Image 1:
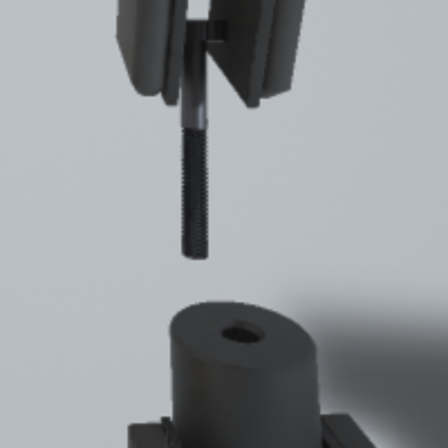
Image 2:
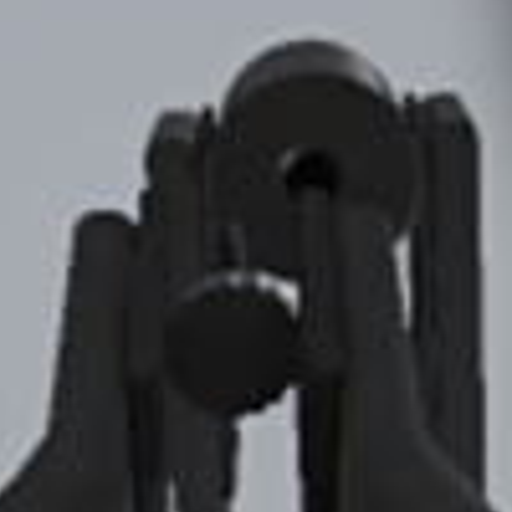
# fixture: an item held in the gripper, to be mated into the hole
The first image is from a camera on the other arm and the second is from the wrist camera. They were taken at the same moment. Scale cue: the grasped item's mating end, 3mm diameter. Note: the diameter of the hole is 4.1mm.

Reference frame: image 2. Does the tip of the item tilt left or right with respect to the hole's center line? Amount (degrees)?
2 degrees left
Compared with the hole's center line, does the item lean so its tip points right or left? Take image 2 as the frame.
left
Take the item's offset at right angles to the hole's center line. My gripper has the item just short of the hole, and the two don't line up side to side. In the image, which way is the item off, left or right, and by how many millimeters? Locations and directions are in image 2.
Left, 5.3 mm
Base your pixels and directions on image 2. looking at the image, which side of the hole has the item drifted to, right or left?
left
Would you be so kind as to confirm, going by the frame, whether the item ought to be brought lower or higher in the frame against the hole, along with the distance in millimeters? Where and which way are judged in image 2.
Higher, 2.5 mm
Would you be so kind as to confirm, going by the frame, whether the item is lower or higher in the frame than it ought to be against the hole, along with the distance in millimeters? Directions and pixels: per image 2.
Lower, 2.5 mm
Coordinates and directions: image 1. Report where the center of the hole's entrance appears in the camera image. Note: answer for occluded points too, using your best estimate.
[239, 330]
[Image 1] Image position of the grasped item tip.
[194, 255]
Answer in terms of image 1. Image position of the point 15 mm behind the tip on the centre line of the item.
[194, 117]
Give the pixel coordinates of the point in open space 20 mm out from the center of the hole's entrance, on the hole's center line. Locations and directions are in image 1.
[232, 151]
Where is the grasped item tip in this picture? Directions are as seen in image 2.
[232, 242]
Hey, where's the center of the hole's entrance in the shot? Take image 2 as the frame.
[313, 181]
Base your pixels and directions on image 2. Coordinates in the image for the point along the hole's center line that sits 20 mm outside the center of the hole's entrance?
[317, 241]
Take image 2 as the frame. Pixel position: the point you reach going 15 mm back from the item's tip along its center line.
[233, 298]
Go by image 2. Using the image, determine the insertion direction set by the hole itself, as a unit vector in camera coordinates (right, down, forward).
[0.05, -0.25, 0.97]
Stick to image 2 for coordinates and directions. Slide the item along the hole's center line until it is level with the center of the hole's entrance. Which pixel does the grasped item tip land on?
[237, 214]
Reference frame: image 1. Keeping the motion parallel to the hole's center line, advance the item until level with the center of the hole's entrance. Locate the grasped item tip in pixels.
[198, 342]
